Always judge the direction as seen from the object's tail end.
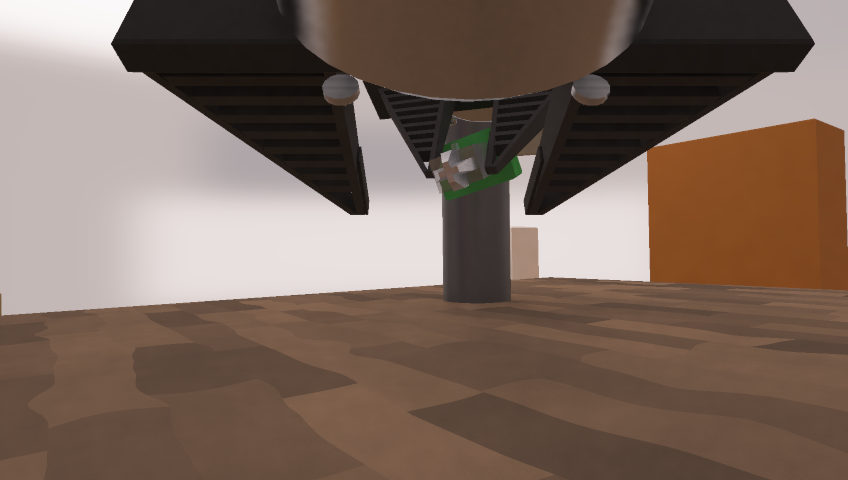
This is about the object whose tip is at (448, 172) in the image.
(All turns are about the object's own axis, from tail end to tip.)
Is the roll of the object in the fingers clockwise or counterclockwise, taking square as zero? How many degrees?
Clockwise, 15 deg
